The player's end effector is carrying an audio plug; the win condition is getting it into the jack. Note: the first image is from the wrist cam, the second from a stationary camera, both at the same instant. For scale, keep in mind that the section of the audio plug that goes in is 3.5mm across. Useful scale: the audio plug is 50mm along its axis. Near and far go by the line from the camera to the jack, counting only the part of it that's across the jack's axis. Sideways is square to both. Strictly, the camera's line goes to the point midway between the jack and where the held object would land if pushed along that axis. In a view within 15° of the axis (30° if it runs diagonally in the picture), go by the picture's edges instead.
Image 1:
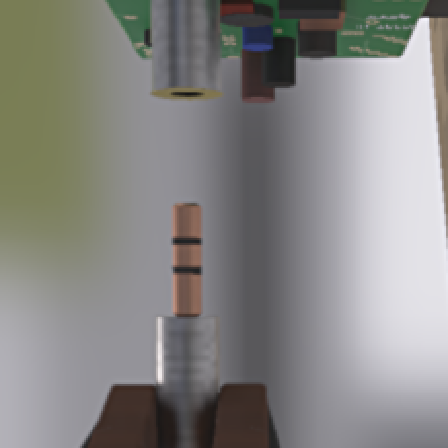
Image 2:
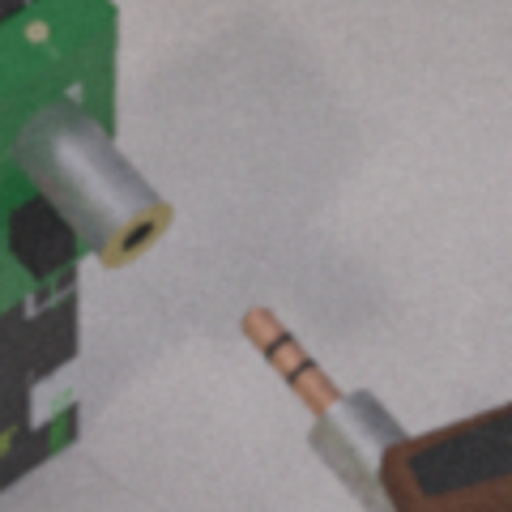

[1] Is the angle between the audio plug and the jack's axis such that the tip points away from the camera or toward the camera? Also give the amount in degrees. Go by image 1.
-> Toward, 1°

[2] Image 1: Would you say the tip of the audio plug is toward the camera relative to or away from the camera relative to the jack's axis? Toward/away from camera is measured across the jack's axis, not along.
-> Toward

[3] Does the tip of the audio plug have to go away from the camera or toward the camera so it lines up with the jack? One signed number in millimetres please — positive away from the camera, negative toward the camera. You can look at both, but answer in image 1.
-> 3.4
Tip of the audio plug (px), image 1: (186, 202)
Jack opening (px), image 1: (187, 93)
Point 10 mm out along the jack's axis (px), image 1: (188, 175)
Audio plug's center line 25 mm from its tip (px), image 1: (187, 404)
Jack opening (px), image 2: (137, 235)
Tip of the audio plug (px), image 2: (251, 315)
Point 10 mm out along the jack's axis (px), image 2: (200, 307)
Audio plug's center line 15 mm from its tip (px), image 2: (346, 424)
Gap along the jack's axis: 13.7 mm
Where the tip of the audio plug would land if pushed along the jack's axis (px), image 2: (165, 217)
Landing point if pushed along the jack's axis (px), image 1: (185, 88)
